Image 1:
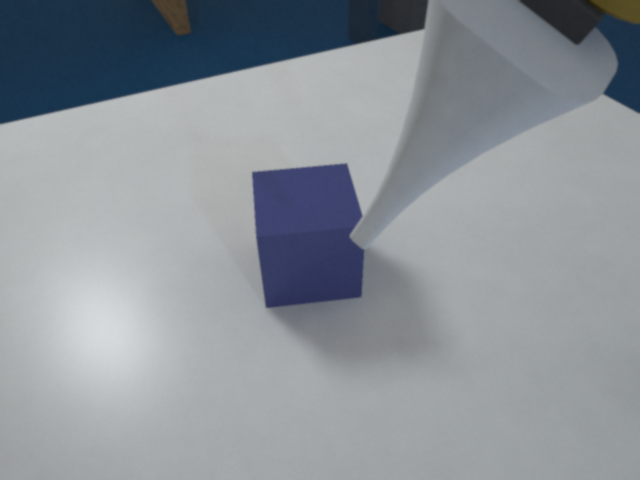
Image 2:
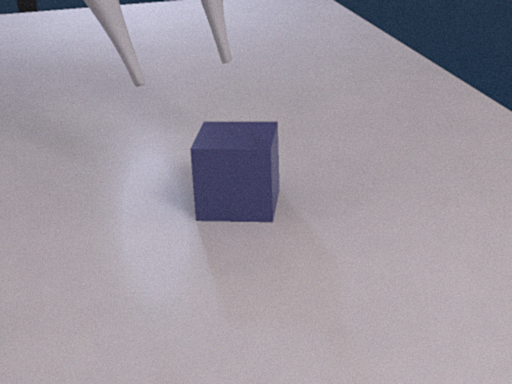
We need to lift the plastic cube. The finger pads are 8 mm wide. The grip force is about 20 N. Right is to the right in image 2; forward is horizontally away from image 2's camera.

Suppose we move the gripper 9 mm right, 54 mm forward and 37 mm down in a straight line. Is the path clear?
Yes.
